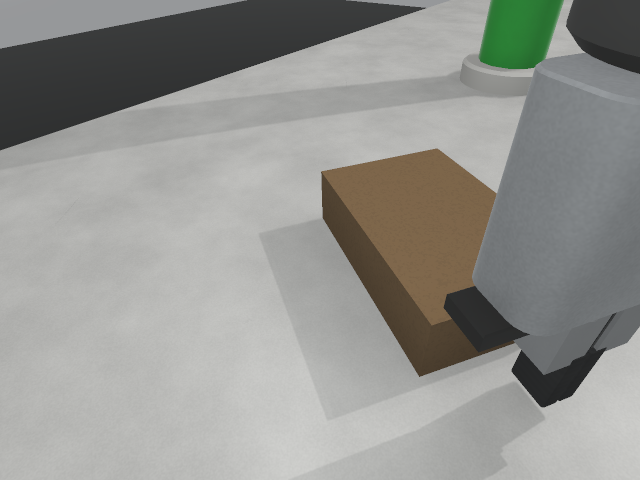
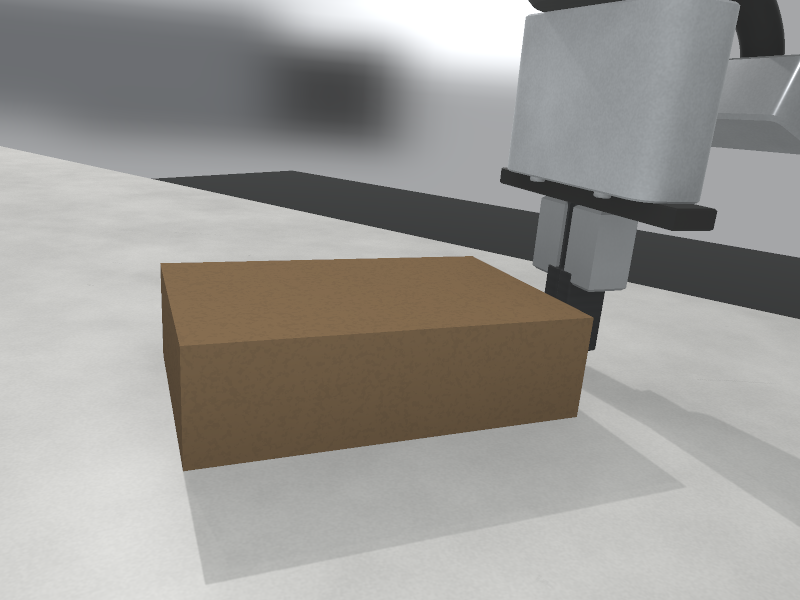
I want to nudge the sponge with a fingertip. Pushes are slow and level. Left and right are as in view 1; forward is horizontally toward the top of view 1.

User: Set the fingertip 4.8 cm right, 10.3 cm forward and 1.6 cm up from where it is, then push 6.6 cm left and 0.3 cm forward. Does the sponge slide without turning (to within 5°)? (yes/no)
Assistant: no
